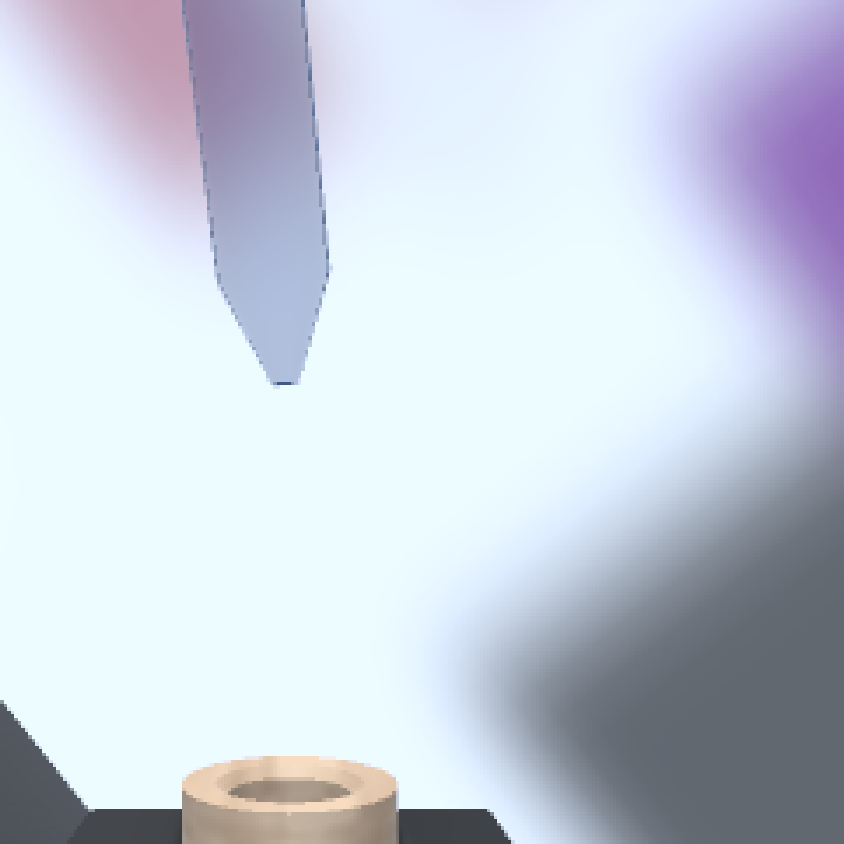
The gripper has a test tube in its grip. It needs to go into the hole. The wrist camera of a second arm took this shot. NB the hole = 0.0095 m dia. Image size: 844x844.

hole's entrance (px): (289, 782)
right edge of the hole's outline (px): (351, 782)
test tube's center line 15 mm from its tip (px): (260, 157)
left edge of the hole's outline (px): (227, 782)
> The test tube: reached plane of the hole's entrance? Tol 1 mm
no
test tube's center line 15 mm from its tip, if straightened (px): (285, 157)
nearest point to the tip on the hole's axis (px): (289, 384)
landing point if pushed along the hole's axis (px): (285, 769)
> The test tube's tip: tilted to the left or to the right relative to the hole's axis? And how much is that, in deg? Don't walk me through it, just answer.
7° right
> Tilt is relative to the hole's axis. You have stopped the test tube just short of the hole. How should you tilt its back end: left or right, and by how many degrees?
Right, 7°
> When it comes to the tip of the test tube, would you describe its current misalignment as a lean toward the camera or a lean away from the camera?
Away
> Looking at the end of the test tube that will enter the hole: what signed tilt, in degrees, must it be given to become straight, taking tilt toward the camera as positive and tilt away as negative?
7°
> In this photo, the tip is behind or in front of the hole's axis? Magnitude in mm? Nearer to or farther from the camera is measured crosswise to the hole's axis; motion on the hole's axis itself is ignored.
4.1 mm behind
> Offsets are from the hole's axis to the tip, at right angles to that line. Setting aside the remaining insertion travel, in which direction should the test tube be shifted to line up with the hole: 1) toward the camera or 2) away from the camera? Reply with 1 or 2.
1
